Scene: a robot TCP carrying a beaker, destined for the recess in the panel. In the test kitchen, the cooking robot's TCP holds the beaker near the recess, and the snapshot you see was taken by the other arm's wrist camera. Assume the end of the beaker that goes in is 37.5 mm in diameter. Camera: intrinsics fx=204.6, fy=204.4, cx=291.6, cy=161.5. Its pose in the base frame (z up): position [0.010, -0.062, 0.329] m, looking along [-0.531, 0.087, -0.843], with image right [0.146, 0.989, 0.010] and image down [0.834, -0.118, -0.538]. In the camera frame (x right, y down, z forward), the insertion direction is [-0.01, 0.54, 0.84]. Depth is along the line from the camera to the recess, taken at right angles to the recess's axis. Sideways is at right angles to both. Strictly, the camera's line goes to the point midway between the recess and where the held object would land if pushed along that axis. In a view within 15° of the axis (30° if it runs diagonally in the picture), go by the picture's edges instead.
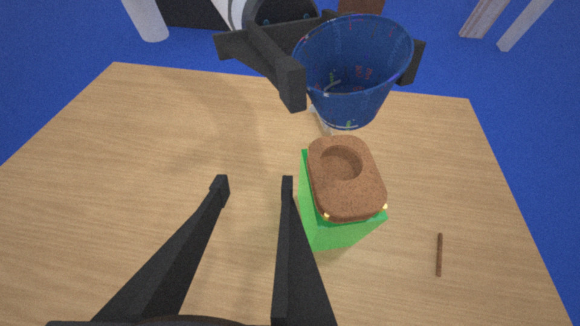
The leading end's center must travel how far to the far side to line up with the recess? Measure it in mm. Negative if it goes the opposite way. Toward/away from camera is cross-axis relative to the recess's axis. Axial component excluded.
5.6
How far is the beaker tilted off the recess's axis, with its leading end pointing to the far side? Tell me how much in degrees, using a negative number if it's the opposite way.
11
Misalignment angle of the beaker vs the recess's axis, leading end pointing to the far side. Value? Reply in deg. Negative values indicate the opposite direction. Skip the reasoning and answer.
11
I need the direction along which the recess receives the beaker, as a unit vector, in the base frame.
[0.00, 0.00, -1.00]
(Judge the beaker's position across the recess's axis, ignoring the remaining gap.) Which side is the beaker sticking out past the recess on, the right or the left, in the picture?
left
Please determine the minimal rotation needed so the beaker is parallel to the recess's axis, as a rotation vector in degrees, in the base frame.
[-14, -4, 0]
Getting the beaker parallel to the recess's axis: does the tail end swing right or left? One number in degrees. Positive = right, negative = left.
10
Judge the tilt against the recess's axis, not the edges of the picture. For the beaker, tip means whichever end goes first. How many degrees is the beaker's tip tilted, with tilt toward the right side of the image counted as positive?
10°
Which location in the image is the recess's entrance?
[341, 161]
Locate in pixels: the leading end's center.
[347, 106]
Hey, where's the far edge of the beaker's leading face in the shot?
[354, 85]
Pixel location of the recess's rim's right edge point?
[362, 168]
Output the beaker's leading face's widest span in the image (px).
60
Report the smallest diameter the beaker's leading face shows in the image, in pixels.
45
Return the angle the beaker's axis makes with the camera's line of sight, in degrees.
41
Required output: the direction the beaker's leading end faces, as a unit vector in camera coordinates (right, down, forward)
[0.23, 0.44, 0.87]
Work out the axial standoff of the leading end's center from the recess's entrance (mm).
68.5
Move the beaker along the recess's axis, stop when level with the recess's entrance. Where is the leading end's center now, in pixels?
[329, 163]
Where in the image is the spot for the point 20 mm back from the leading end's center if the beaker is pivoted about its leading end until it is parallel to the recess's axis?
[355, 79]
